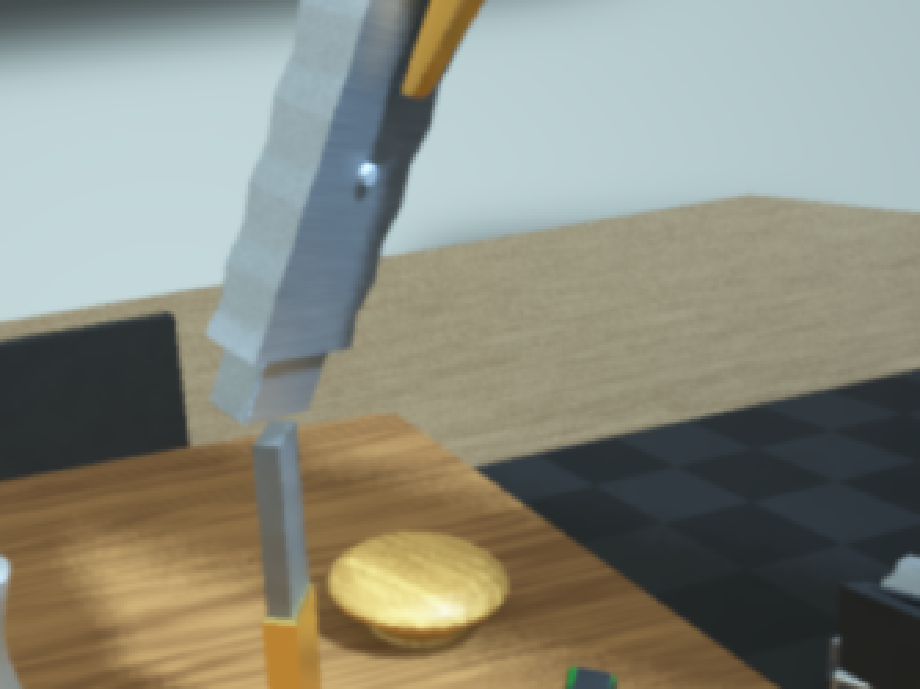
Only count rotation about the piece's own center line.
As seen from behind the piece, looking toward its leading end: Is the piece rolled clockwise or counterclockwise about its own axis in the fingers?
clockwise
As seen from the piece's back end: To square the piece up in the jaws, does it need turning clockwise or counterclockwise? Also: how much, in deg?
6.5° counterclockwise
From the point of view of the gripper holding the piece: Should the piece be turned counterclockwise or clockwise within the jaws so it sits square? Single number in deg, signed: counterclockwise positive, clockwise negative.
+6.5
